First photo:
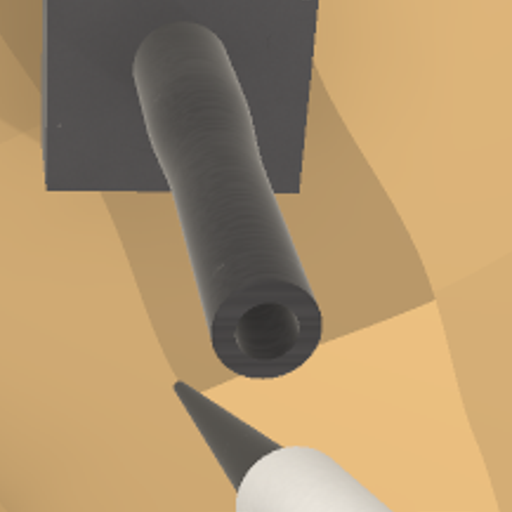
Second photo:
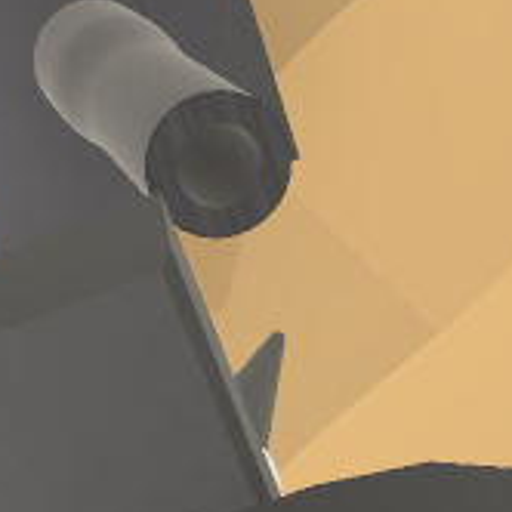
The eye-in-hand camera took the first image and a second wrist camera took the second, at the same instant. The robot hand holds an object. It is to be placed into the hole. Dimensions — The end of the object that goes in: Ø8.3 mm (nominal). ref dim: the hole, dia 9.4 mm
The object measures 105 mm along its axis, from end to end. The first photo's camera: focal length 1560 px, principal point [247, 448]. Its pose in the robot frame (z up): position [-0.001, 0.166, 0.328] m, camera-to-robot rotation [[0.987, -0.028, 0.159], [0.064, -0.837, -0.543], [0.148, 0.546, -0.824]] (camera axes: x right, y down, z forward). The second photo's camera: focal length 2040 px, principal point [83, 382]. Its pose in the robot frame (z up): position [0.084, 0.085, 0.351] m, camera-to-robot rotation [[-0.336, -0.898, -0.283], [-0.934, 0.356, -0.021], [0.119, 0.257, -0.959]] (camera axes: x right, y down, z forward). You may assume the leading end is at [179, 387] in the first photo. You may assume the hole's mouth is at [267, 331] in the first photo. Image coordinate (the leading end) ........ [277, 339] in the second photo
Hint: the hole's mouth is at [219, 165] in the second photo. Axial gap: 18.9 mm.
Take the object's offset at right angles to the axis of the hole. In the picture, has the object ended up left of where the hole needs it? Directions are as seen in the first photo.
Yes
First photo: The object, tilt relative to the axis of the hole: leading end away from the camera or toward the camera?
Away
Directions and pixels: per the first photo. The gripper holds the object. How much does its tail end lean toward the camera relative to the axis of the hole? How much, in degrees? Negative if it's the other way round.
15
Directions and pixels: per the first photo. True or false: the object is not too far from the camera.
True
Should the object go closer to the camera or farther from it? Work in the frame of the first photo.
Farther
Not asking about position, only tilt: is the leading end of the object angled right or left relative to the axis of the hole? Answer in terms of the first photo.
Left
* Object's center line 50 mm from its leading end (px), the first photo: [289, 500]
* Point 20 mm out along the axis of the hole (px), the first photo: [291, 404]
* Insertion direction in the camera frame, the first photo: [-0.15, -0.55, 0.82]
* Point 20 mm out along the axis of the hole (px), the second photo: [256, 196]
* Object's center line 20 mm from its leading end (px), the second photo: [253, 390]
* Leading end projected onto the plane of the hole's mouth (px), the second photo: [241, 298]
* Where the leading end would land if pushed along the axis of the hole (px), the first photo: [164, 318]
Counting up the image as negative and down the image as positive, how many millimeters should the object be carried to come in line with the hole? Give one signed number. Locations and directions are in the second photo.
-15 mm
